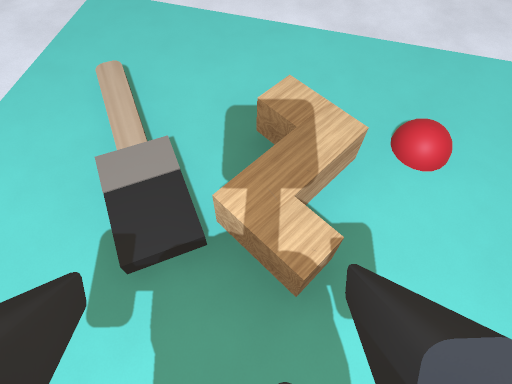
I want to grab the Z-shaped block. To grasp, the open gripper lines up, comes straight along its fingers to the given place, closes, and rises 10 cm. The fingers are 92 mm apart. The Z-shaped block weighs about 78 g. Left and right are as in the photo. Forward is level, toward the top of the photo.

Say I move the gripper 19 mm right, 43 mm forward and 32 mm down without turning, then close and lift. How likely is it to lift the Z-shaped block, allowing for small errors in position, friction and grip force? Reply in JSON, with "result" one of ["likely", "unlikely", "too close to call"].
{"result": "too close to call"}
